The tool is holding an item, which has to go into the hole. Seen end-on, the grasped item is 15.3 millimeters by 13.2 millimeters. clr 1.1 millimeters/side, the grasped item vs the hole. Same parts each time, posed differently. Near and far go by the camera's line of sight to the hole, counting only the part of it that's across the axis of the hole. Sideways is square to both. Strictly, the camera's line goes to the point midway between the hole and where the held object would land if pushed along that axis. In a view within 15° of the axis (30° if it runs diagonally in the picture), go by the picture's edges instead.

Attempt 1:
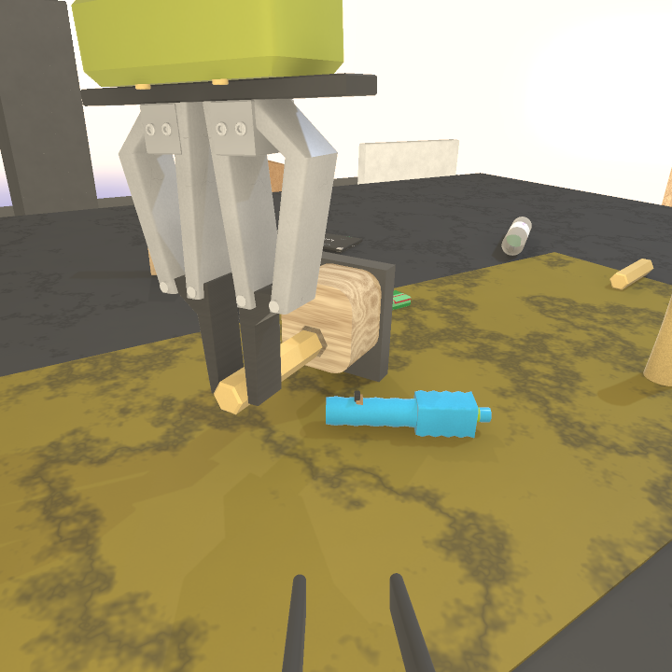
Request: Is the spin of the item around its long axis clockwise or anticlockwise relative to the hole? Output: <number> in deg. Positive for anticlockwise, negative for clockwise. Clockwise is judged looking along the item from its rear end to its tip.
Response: 0

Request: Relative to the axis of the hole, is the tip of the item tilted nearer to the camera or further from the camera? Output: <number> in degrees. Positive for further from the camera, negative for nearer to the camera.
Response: 0

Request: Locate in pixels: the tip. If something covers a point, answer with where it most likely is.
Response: (310, 342)

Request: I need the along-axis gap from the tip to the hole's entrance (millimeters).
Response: 1.3 mm

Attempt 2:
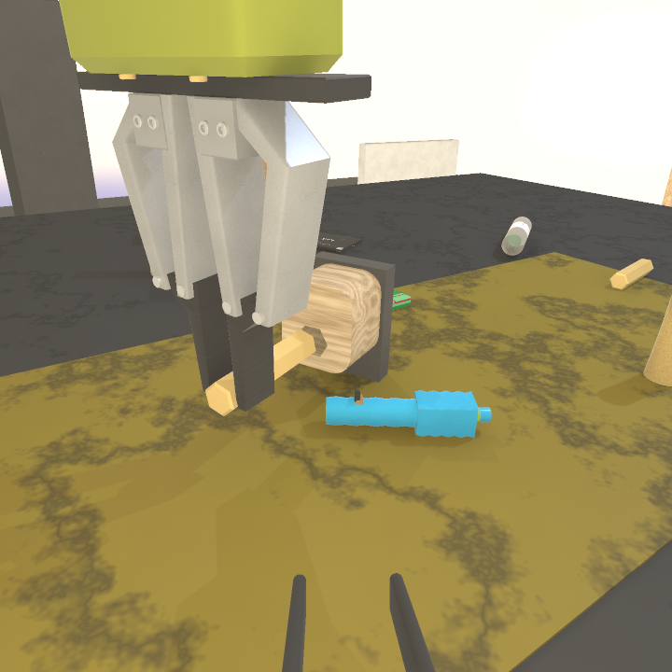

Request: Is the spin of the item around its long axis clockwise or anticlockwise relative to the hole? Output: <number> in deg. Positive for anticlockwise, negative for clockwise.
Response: -17

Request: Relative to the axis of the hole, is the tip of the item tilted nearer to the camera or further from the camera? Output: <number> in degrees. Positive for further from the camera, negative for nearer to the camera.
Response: 1

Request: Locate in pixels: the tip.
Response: (304, 342)

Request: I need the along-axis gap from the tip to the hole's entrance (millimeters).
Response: 7.4 mm

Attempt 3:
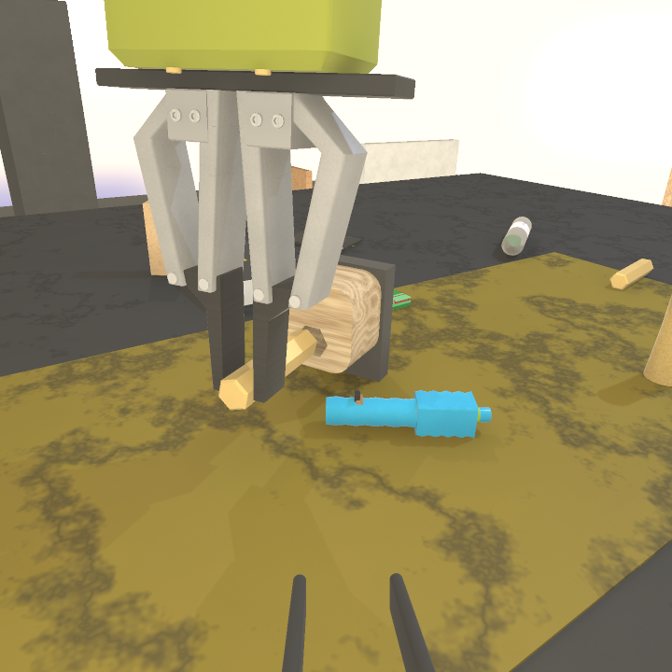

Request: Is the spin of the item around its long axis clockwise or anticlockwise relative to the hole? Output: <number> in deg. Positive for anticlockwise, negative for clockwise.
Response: 19

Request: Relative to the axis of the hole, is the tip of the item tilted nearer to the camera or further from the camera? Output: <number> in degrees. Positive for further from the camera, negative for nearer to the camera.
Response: 6

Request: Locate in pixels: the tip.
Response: (305, 341)

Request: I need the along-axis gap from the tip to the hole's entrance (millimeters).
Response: 3.1 mm

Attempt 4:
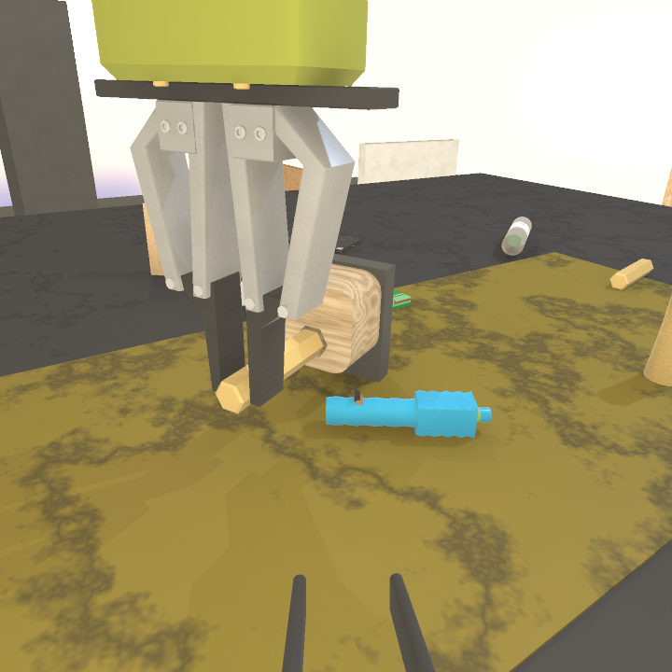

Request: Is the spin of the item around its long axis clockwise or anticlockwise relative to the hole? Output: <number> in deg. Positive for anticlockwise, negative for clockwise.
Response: 0

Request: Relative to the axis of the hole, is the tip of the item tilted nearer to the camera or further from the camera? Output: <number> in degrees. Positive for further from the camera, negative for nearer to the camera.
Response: 0

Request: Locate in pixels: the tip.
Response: (311, 341)

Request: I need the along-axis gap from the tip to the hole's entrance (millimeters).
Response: 0.1 mm

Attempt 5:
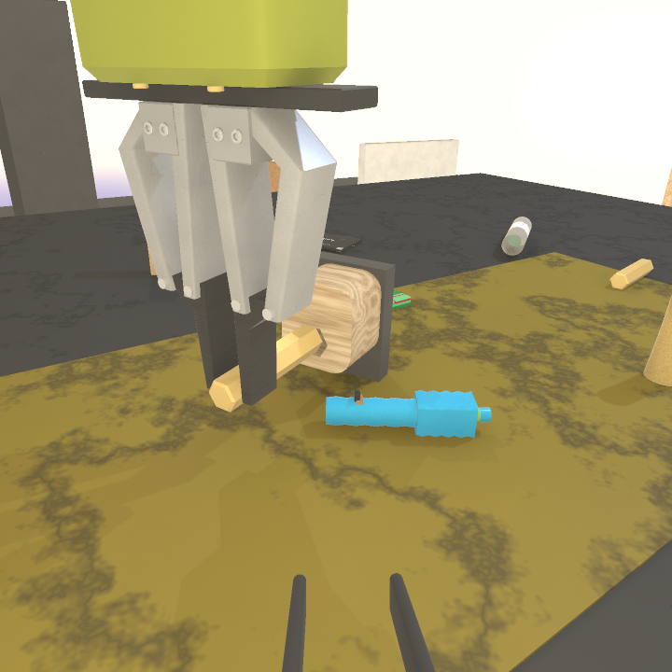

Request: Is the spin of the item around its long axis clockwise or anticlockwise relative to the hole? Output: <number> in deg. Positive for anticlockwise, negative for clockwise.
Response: 0

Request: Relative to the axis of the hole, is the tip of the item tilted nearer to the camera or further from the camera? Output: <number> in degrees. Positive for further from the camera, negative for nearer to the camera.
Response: -4

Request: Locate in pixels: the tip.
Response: (311, 337)

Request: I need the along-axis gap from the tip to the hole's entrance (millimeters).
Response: 0.6 mm
